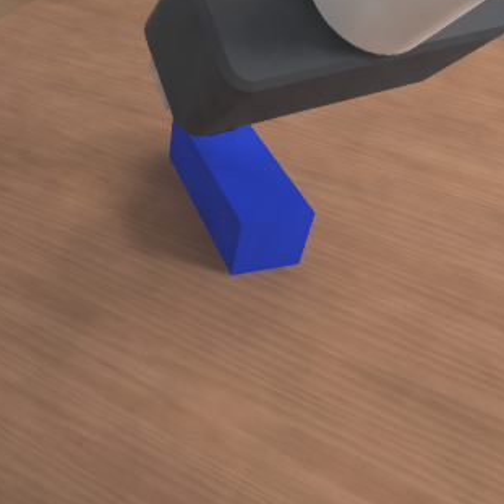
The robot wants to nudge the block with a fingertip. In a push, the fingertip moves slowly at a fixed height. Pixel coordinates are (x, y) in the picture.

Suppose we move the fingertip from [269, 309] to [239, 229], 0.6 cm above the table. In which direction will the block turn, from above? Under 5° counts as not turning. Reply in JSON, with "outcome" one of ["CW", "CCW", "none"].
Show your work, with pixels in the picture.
In the picture, it goes mostly up.
The center of mass is at [232, 180]. Projected to the push's height, it's at [229, 197].
The push's line passes through the center of mass.
Pushing up, through the center of mass, slides it with almost no turn.
Answer: {"outcome": "none"}
